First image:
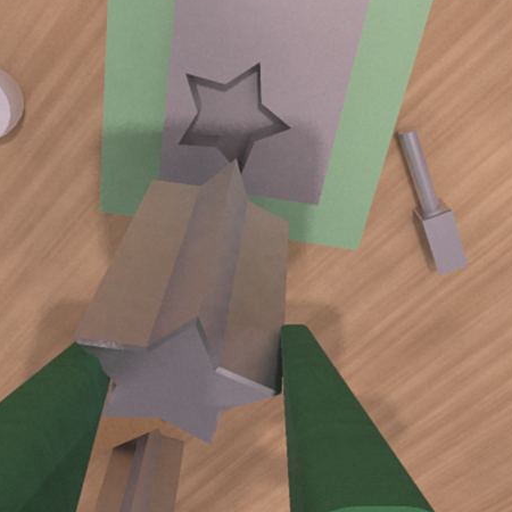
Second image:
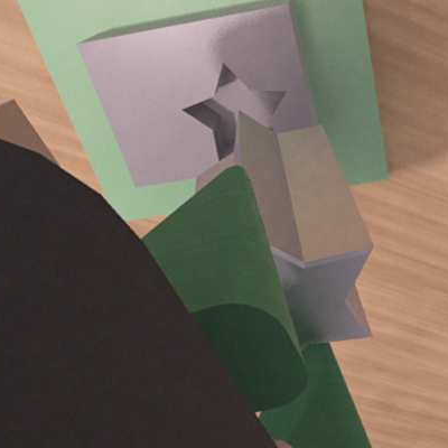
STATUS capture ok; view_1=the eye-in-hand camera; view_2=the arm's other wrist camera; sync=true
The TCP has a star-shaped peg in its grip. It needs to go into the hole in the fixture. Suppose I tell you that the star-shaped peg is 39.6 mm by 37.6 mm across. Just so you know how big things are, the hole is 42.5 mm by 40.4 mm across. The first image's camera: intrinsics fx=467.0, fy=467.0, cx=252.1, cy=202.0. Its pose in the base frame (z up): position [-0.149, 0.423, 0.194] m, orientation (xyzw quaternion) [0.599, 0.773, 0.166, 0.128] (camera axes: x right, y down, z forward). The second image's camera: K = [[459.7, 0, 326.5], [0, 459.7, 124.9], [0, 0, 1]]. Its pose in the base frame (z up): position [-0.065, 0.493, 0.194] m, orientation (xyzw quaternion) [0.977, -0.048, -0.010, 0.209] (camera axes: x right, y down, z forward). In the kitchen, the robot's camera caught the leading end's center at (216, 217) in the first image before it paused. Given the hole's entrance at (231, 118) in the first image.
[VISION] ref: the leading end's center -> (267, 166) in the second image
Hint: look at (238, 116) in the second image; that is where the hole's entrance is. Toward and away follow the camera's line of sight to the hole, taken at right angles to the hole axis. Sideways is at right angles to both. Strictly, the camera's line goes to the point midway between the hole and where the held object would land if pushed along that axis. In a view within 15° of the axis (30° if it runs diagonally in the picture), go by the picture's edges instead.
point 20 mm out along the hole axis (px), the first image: (228, 133)
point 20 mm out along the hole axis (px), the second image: (228, 138)
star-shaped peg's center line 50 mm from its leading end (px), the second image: (286, 290)
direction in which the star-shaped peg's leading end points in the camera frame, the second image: [-0.19, -0.42, 0.89]
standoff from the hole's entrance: 46 mm
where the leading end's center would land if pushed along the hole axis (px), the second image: (281, 108)
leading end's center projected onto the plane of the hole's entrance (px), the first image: (224, 163)

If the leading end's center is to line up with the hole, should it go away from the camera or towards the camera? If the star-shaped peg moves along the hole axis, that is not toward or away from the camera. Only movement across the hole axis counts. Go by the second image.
away

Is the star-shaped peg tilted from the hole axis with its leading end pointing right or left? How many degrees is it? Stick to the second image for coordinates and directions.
left, 11 degrees

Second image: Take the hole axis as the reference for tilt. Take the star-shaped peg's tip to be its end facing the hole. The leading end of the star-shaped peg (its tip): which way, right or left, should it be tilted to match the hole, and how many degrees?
Right, 11°

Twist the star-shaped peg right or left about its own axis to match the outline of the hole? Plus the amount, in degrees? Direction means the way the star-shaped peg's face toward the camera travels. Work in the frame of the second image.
right, 10 degrees

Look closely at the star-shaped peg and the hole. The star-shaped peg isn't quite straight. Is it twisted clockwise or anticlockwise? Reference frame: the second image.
anticlockwise

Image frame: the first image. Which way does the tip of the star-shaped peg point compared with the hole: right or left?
Right

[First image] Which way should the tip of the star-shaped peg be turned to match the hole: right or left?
Left
